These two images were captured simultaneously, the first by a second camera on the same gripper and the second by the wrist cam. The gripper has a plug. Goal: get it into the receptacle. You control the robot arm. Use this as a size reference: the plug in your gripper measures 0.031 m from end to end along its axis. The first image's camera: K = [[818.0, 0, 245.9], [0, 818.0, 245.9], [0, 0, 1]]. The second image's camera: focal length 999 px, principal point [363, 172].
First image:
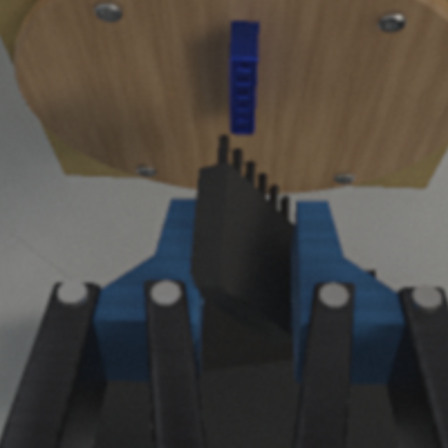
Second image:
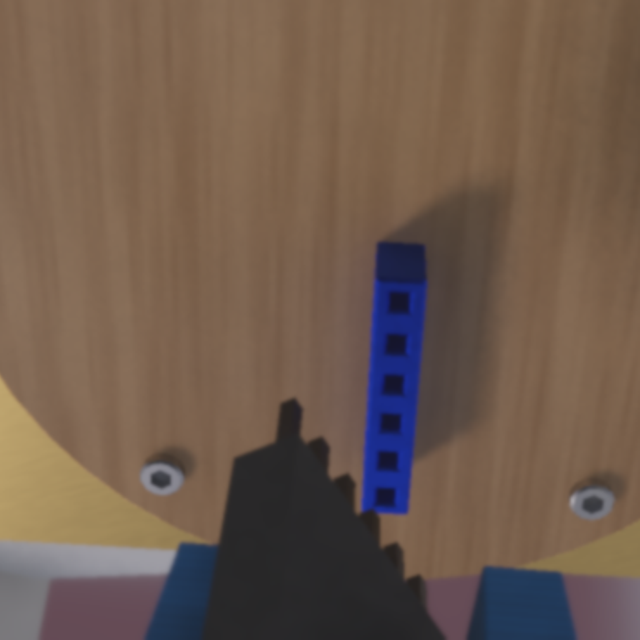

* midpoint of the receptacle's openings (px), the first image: [243, 101]
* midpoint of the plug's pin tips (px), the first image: [256, 168]
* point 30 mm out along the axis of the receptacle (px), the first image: [237, 239]
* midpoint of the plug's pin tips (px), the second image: [357, 498]
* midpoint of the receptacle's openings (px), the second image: [392, 404]
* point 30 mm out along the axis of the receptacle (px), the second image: [391, 629]
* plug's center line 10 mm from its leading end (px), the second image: [355, 587]
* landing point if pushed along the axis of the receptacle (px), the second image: [362, 402]
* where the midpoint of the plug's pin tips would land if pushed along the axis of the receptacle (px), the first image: [259, 101]
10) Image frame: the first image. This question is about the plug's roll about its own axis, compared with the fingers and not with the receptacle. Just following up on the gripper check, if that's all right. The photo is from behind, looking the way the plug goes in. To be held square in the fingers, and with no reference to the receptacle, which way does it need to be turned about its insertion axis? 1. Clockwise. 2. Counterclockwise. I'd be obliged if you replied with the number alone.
1
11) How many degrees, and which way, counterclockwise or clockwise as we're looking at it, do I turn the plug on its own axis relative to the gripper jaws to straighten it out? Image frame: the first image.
30 degrees clockwise
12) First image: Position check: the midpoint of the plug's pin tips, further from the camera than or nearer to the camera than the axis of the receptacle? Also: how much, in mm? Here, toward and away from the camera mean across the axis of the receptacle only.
0 mm
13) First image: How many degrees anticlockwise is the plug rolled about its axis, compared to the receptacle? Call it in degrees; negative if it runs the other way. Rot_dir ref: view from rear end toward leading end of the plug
30
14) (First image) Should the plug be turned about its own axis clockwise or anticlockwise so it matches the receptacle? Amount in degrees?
30° clockwise
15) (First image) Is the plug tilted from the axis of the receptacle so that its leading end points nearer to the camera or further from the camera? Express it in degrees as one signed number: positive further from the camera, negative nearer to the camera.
5
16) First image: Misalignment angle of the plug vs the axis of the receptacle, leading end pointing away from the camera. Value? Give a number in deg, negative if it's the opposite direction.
5
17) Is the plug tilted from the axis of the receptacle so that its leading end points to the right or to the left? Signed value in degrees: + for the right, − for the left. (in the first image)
1
